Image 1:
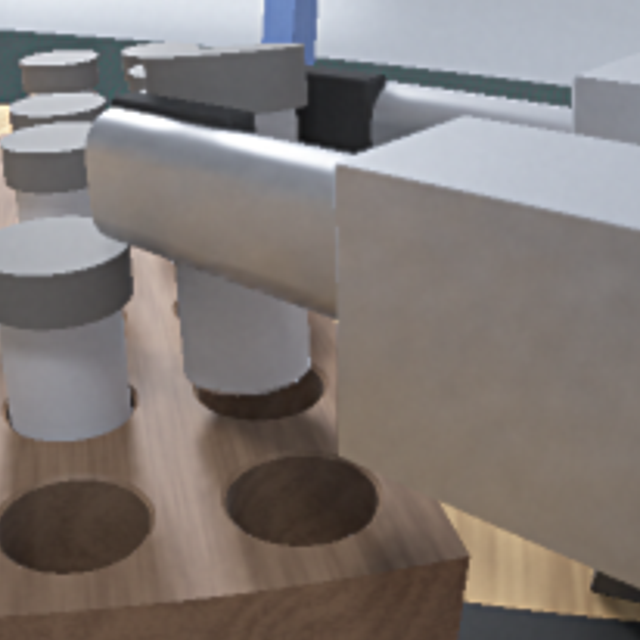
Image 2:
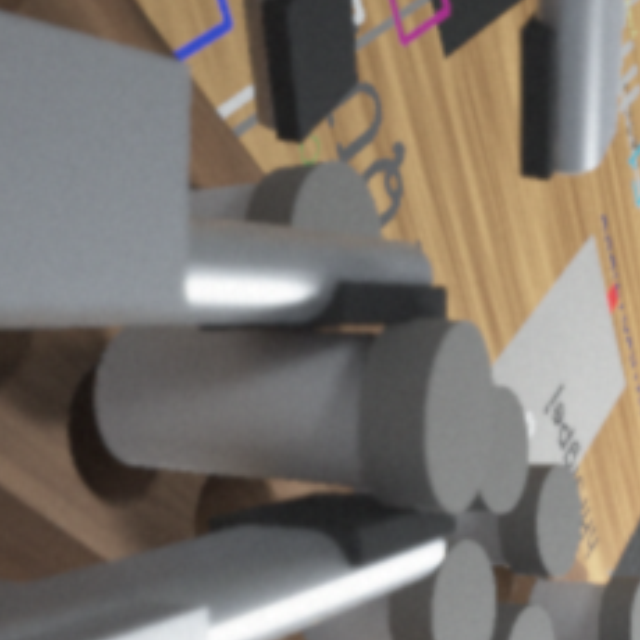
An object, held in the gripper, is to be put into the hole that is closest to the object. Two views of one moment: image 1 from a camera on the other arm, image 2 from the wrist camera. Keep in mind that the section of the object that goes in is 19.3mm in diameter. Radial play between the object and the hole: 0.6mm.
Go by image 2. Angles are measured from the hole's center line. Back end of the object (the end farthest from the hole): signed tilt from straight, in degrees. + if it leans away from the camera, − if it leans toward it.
7.4°
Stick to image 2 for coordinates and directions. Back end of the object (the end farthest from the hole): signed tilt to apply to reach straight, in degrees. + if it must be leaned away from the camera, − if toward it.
-7.4°
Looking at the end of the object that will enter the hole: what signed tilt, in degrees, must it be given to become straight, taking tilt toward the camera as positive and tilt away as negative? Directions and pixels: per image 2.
-7.4°
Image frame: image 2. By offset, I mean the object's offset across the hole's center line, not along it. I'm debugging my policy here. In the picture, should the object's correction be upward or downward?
Downward
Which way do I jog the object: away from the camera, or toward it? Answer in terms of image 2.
away
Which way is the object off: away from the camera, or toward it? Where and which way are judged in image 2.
toward
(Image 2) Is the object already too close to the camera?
Yes
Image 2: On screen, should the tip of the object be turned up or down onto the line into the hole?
down
